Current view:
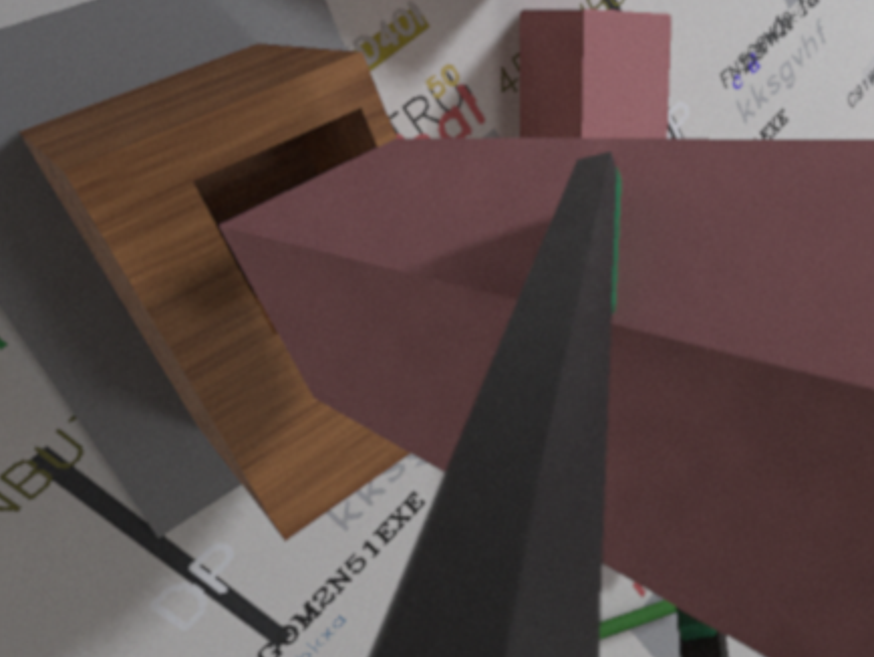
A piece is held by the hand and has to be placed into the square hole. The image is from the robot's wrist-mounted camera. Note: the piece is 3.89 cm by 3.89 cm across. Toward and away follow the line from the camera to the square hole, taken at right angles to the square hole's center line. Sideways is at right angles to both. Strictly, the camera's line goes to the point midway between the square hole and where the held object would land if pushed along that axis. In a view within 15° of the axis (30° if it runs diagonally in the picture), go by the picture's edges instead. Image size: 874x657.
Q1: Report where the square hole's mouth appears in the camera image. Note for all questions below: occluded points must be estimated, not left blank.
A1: (318, 220)

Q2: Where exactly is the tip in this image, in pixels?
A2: (354, 264)

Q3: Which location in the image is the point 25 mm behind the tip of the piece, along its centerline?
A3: (412, 279)

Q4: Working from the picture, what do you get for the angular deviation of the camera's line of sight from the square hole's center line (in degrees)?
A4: 23

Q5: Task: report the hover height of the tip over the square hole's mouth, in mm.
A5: 26.3

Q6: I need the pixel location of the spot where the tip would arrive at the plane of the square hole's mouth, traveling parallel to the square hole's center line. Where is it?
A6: (308, 239)

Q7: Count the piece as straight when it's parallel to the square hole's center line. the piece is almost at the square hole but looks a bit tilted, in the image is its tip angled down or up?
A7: its tip is angled down.

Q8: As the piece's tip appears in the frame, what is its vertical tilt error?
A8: Tip tilted down
